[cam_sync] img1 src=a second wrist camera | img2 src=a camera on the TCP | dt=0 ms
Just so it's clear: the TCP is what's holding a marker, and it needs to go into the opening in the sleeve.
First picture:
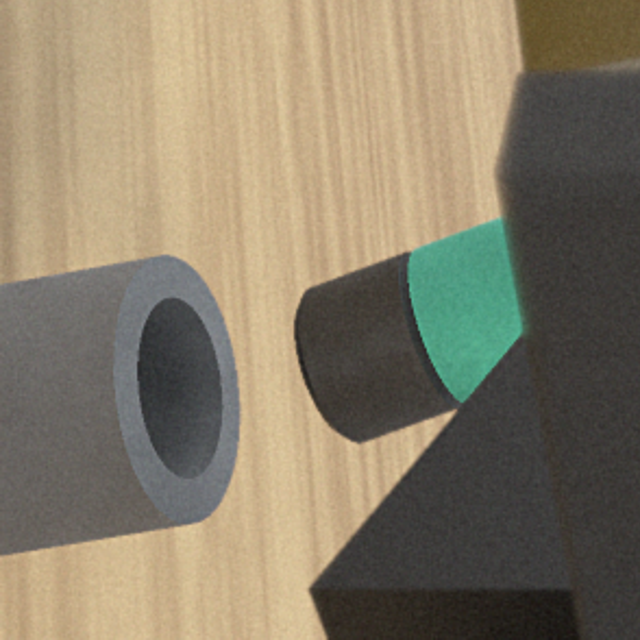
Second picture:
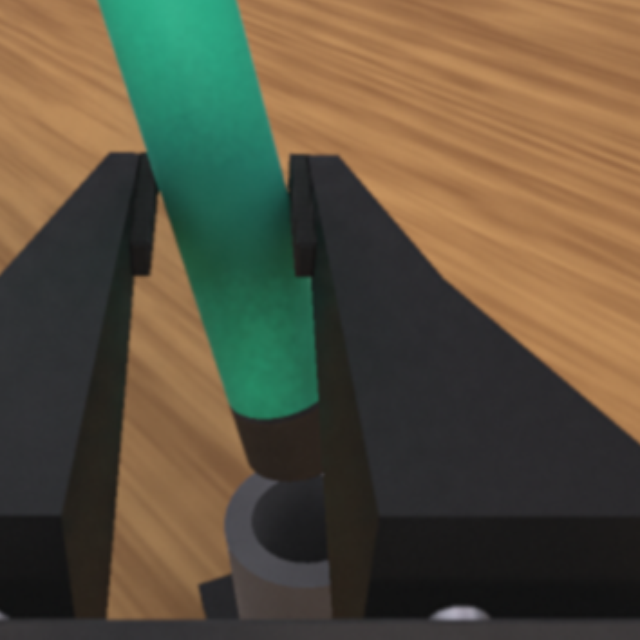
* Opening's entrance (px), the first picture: (182, 387)
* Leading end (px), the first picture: (329, 367)
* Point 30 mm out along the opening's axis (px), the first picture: (469, 337)
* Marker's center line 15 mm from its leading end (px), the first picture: (467, 316)
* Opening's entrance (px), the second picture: (308, 516)
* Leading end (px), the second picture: (300, 449)
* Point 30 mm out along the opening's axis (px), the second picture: (291, 372)
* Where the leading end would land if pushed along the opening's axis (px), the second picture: (308, 520)
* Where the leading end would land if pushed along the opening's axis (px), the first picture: (180, 393)

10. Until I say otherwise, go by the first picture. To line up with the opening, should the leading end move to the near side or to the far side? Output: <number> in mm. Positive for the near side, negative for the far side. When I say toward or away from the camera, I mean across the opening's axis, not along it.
-0.6

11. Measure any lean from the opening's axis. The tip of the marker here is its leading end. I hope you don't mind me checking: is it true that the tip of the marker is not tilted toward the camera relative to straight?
Yes

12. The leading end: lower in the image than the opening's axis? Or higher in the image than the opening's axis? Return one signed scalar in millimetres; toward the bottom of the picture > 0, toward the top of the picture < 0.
0.6

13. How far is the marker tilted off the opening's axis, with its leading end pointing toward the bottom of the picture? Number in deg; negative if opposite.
9.9

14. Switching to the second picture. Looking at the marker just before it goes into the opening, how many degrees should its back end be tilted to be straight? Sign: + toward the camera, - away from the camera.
+6.1°

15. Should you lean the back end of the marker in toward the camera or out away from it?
toward
